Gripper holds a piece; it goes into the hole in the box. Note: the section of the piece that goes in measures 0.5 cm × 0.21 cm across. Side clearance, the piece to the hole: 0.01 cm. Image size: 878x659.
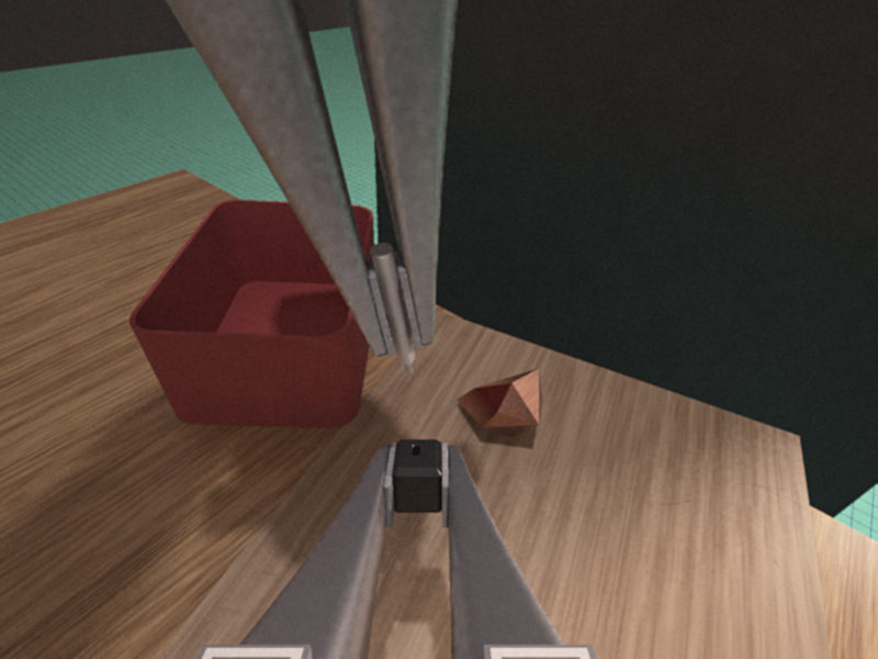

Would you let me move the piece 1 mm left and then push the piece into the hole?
Not yet. That move goes the wrong way. Tilt the piece's back end 10 deg right and 4 deg farther from the camera, pivoting on its tip. Turn it 11 deg clockwise, as seen from its back end. Move the piece 1 mm right. Then push it straight in.
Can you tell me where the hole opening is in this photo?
(416, 449)
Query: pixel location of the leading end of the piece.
(409, 368)
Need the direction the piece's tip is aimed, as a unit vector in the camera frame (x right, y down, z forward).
[0.16, 0.87, 0.46]
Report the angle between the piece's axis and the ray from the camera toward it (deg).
58
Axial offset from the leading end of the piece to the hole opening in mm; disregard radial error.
29 mm
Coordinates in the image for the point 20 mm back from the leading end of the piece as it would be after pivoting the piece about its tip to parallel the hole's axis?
(407, 303)
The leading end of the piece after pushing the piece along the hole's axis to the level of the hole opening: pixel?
(411, 449)
